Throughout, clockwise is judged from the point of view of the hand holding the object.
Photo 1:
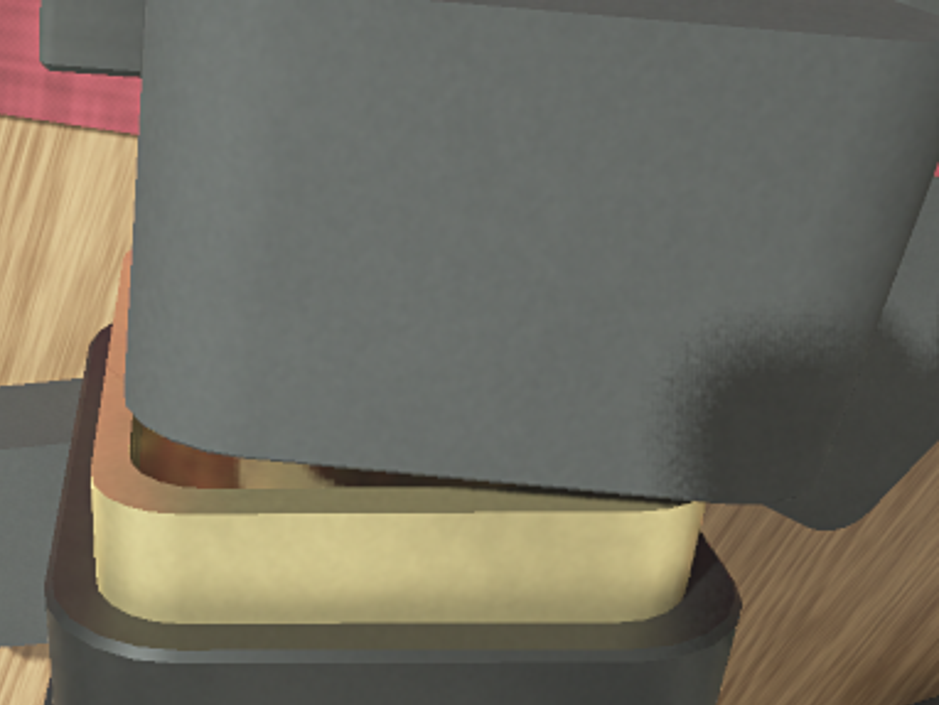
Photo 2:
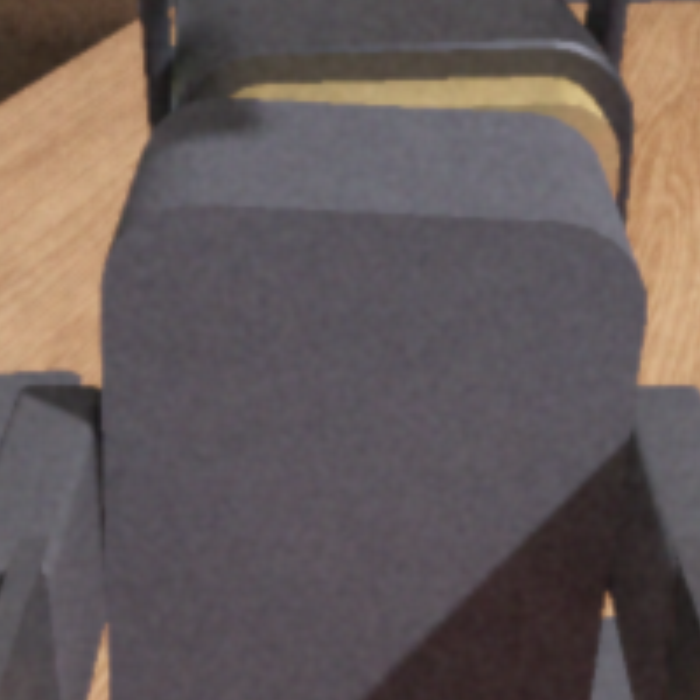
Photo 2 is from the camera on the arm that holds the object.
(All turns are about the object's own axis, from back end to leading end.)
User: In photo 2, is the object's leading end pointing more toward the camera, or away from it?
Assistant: away
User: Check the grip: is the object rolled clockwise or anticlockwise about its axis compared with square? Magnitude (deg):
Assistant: 3 degrees clockwise
